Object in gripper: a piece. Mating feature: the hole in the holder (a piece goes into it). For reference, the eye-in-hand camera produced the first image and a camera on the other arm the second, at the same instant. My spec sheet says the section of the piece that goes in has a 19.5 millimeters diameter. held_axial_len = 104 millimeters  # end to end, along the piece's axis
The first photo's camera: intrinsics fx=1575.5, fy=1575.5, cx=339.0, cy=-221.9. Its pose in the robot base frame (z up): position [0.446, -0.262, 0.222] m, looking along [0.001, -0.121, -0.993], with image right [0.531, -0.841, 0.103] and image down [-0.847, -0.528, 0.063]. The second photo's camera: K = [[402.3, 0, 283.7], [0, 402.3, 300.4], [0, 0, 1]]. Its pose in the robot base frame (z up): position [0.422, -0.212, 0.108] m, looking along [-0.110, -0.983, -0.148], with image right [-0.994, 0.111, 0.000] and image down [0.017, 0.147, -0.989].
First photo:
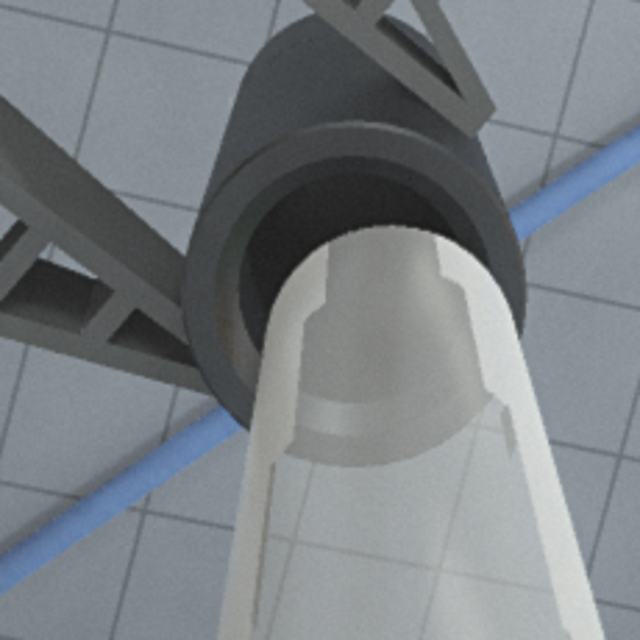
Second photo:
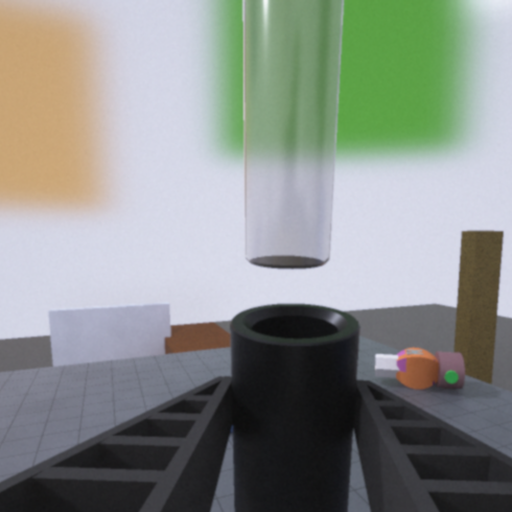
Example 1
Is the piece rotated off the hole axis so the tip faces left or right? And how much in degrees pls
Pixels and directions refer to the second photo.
0°
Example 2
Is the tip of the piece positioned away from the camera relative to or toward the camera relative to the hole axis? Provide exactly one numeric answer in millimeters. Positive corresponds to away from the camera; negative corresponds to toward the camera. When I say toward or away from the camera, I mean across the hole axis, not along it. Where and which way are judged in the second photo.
1.9
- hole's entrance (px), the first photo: (353, 295)
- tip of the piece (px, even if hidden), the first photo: (390, 347)
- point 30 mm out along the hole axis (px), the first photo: (357, 441)
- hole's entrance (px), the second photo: (294, 320)
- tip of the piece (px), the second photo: (287, 261)
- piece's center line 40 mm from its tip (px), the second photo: (291, 66)
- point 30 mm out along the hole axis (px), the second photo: (297, 186)
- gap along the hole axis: 13.5 mm
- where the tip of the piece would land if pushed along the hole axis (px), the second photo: (286, 317)
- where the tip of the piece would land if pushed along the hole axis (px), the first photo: (385, 291)
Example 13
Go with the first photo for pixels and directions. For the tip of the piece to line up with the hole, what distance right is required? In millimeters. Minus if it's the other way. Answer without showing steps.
-2.8
